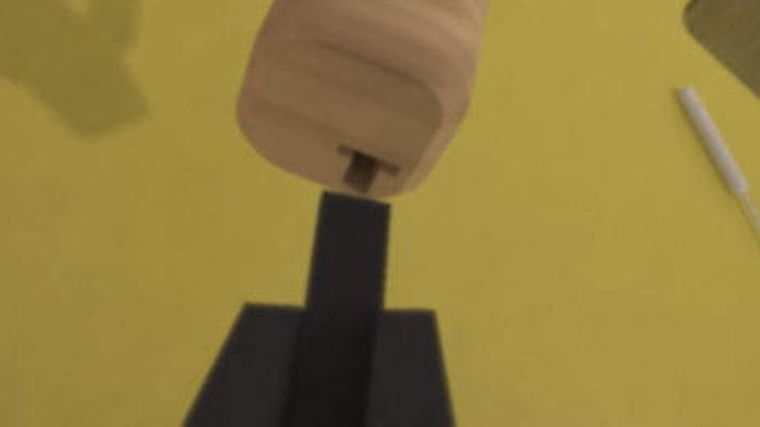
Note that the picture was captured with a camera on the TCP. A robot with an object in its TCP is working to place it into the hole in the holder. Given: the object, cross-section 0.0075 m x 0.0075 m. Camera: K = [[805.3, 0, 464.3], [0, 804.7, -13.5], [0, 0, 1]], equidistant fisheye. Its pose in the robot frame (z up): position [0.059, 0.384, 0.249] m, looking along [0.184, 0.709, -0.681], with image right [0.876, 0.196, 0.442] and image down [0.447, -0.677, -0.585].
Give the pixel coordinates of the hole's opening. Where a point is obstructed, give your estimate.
(361, 173)

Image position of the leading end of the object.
(350, 215)

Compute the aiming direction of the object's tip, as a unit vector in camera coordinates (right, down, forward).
[-0.01, -0.57, 0.82]

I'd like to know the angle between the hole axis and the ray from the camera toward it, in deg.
52.4

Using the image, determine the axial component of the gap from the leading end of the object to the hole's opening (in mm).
8.8

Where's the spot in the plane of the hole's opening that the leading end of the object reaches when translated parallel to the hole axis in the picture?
(367, 156)

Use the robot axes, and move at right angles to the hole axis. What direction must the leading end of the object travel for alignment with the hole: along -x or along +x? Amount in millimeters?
0.6 mm +x

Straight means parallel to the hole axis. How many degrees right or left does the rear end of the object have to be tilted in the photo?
7.5° left.

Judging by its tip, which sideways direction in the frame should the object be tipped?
Right

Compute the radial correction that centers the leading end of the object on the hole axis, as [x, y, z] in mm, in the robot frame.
[0.6, -0.4, -3.4]

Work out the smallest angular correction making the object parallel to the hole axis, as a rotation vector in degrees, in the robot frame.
[6, -1, -6]

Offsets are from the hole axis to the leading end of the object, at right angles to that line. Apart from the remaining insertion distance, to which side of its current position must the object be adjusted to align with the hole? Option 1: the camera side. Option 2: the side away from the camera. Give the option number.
2

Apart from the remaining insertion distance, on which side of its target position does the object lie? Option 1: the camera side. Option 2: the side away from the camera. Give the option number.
1

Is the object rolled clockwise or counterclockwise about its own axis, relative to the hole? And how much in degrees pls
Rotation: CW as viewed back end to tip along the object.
5.8° counterclockwise

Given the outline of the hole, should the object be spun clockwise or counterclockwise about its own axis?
clockwise

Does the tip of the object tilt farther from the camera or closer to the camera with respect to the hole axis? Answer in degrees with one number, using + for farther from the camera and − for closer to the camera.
4.4

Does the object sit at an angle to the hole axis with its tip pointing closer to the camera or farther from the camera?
farther

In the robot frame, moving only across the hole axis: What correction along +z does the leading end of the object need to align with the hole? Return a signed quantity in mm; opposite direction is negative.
-3.4

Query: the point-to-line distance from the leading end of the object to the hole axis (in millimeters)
3.5
